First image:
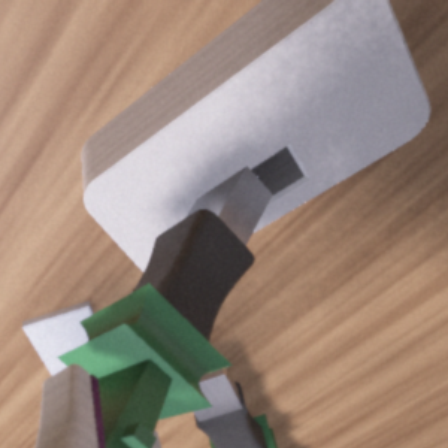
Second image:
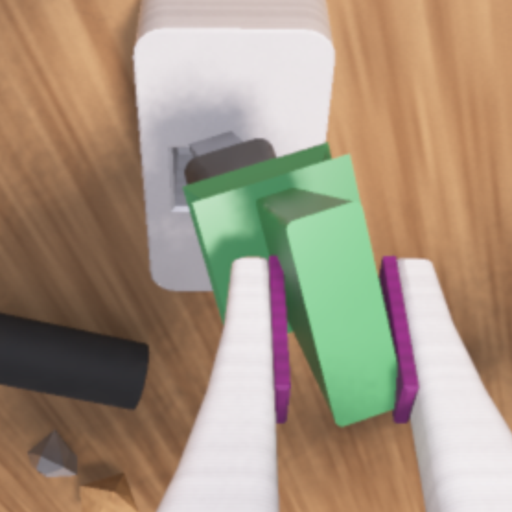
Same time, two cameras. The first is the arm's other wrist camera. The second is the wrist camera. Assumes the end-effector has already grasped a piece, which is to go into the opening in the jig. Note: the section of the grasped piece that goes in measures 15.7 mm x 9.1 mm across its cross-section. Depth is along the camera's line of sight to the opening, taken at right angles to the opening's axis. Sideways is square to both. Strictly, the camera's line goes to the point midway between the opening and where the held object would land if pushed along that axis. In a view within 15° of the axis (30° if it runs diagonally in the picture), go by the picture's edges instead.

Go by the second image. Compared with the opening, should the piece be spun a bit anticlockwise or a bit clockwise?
clockwise
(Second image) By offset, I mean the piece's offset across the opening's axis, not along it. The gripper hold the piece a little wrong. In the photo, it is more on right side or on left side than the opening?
Right side
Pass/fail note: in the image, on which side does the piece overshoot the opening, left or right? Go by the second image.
Right
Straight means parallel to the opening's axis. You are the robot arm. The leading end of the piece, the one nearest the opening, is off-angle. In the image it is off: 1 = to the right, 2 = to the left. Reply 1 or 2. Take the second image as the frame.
2
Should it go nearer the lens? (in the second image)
No
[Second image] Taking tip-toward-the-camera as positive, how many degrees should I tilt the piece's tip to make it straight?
28 degrees
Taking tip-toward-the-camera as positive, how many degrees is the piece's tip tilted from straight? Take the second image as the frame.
-28 degrees
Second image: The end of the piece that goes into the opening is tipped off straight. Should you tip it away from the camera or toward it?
toward
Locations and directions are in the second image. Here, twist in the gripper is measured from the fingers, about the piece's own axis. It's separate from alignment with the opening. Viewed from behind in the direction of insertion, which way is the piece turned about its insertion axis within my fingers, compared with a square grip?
Anticlockwise
